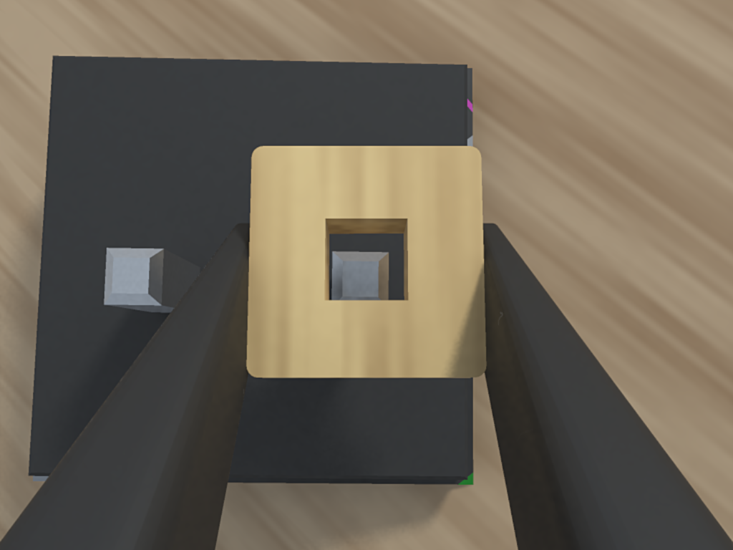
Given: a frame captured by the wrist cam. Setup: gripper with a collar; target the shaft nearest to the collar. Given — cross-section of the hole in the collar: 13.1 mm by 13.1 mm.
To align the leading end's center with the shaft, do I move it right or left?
Left
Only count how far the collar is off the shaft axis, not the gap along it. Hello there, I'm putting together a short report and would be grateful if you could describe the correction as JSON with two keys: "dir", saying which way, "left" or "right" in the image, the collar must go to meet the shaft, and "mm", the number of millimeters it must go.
{"dir": "left", "mm": 1.0}
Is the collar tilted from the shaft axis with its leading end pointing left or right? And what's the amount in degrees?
Right, 1.4°
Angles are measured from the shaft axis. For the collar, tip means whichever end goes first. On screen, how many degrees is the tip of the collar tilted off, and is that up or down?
2.8°, down
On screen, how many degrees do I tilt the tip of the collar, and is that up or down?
2.8°, up
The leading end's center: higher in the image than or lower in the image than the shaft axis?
Higher
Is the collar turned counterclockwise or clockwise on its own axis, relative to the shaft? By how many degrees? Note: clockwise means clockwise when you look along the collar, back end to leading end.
Counterclockwise, 0.7°
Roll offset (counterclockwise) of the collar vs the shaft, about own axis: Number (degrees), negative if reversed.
+0.7
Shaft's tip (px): (360, 278)
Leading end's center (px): (366, 270)
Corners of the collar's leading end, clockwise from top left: (262, 167), (470, 167), (474, 377), (258, 377)
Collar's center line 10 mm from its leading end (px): (366, 261)
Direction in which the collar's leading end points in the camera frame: [0.00, 0.15, 0.99]
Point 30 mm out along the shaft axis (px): (363, 259)
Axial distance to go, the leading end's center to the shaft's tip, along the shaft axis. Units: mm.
Can't tell exactly from nearly end-on: probably 0 to 14 mm. A side view would help.
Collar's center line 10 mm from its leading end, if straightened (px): (368, 264)
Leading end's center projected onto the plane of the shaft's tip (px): (365, 272)
